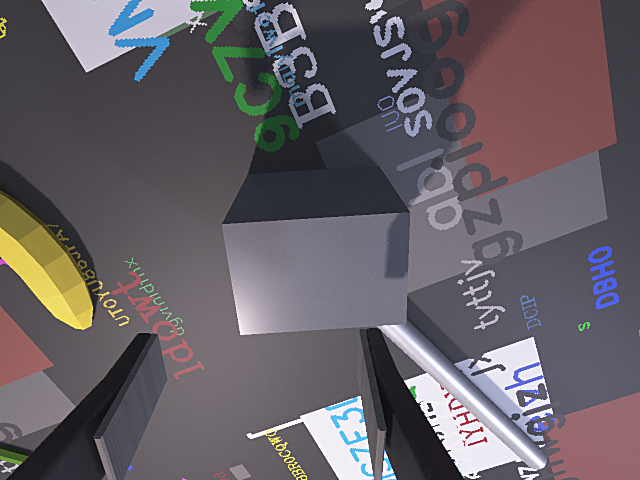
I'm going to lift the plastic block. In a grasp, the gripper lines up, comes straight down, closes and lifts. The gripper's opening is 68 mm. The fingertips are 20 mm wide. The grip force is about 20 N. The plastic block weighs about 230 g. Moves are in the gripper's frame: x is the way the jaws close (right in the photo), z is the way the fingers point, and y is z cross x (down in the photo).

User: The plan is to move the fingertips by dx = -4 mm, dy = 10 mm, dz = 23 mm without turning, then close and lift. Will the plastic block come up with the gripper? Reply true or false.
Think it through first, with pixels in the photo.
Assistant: Open fingertips: [176, 336] and [341, 333]
Their height above the table: 74 mm
Way in: clear.
Between the pads: nothing. They close 3 mm short of it.
Answer: false
